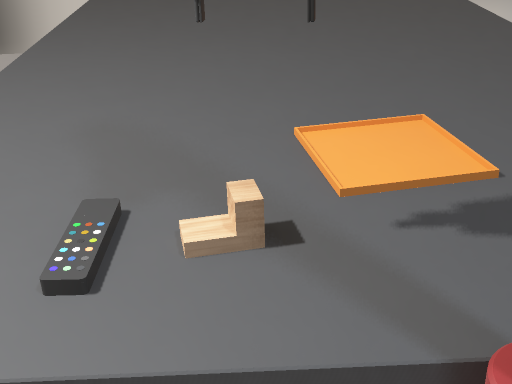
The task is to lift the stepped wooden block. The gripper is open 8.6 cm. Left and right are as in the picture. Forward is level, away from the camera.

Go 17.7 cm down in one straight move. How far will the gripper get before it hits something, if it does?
All the way
